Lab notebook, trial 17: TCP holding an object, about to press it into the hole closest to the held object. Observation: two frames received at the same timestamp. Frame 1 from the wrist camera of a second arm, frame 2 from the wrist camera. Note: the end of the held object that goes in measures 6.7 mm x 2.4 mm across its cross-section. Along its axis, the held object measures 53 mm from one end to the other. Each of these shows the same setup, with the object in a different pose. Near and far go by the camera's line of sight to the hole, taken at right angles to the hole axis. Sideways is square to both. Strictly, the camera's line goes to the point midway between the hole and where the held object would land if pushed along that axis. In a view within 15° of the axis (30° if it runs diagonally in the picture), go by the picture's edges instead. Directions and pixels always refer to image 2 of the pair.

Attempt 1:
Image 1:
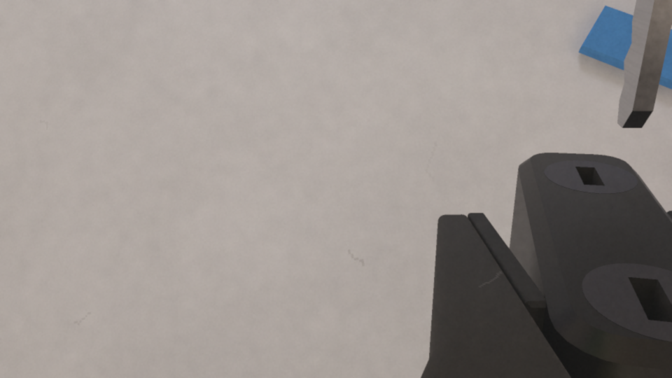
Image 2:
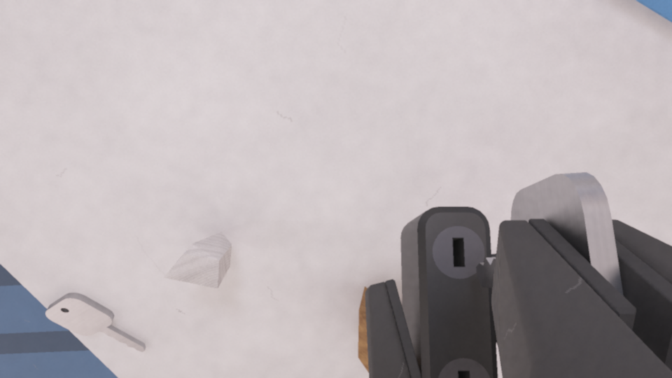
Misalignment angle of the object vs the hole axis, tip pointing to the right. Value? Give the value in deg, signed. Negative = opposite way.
0
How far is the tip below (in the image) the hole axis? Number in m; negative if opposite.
0.0046
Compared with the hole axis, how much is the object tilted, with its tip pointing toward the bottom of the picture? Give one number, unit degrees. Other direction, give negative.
0
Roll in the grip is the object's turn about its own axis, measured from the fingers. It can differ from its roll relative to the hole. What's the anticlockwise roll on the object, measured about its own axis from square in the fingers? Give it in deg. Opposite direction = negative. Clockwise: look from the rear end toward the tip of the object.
3
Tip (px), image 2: [481, 271]
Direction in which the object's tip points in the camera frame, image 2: [-0.01, 0.16, 0.99]

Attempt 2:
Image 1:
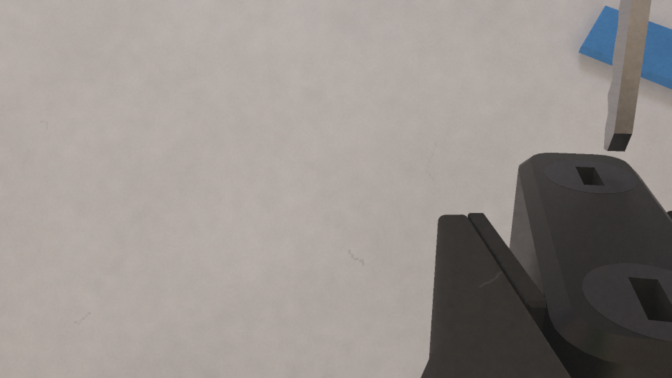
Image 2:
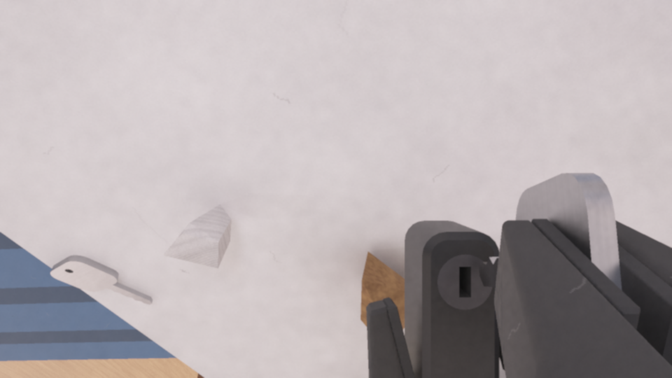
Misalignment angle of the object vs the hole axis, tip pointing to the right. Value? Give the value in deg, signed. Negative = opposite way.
0
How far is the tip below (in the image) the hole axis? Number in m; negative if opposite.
-0.0032
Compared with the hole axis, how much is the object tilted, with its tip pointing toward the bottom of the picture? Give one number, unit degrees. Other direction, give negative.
11
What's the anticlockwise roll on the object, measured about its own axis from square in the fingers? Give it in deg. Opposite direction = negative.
0
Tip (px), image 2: [484, 270]
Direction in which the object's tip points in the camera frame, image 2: [0.00, 0.16, 0.99]

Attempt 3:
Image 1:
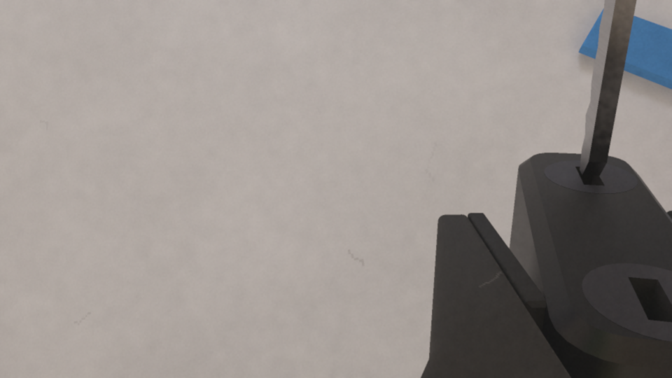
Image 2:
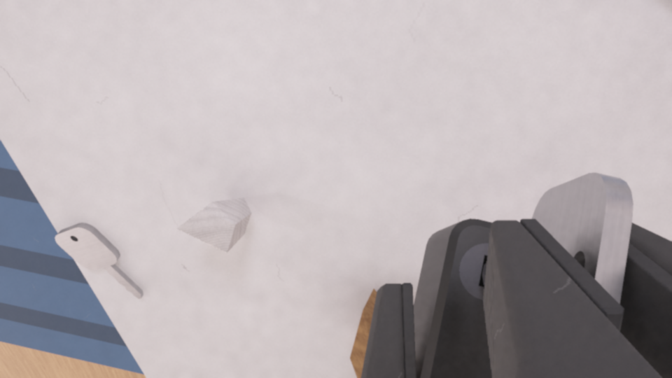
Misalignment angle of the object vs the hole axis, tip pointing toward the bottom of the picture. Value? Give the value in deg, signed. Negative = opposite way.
0
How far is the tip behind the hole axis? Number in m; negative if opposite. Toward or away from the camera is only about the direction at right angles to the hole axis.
0.0000
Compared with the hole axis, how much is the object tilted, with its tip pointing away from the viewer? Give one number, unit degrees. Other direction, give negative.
0
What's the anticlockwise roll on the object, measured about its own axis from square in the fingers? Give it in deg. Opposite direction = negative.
-14
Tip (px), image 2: [488, 270]
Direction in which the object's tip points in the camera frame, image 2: [0.00, 0.16, 0.99]

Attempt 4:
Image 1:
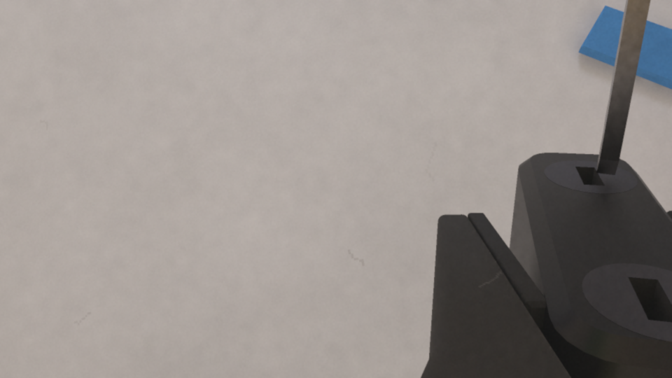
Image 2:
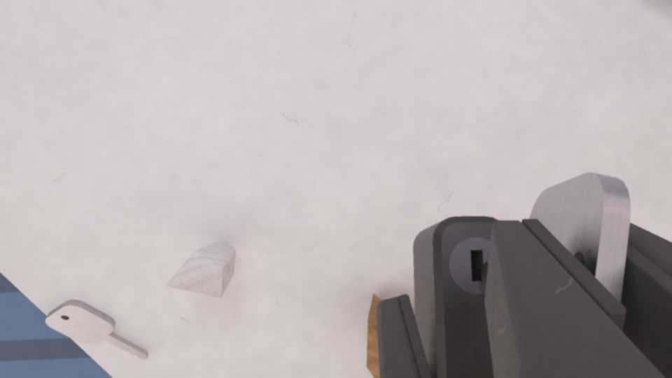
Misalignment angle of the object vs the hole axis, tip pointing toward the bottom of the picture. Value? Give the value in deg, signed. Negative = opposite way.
0
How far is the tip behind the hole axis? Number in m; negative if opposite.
0.0017
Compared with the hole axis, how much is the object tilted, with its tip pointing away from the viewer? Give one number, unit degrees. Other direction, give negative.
0
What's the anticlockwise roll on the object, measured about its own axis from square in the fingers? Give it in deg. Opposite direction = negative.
-12
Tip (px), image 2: [487, 270]
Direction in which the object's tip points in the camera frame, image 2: [0.00, 0.16, 0.99]

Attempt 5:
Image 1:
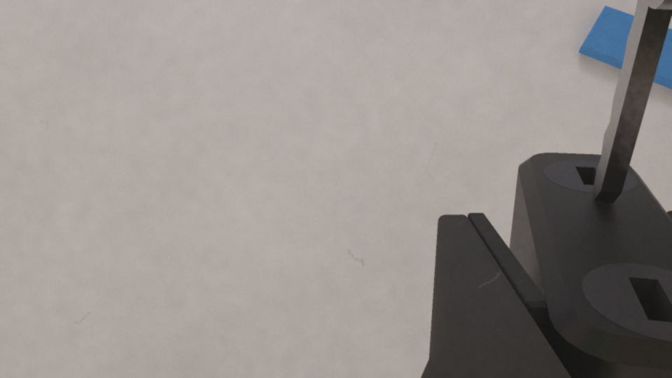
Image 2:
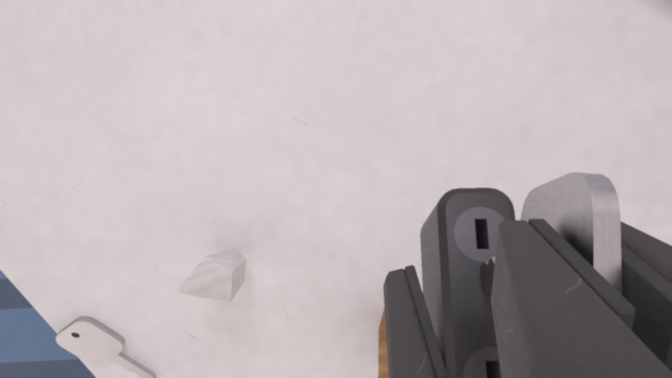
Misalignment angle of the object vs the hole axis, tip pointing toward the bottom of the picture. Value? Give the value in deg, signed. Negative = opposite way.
-6
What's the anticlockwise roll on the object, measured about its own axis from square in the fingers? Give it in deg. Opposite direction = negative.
-4
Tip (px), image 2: [485, 270]
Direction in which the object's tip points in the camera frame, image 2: [0.00, 0.16, 0.99]
